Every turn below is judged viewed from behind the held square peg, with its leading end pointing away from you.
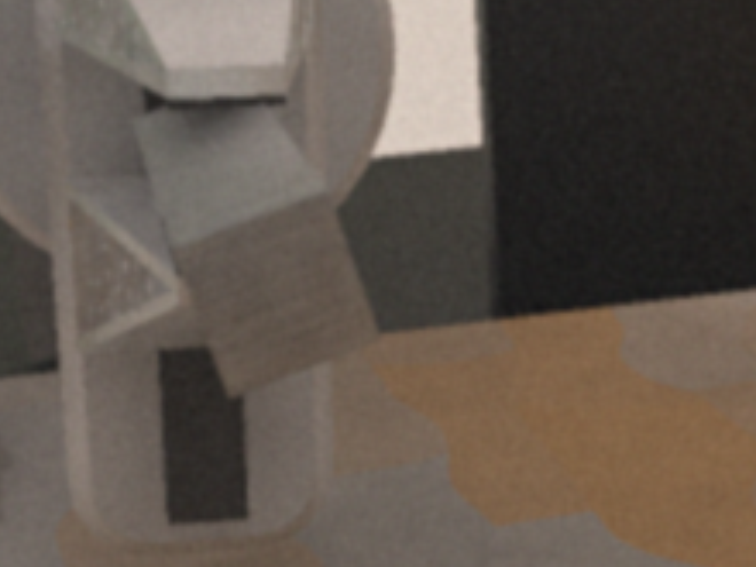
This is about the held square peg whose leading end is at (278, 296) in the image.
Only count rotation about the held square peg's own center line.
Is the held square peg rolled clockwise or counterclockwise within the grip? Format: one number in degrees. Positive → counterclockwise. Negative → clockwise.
-18
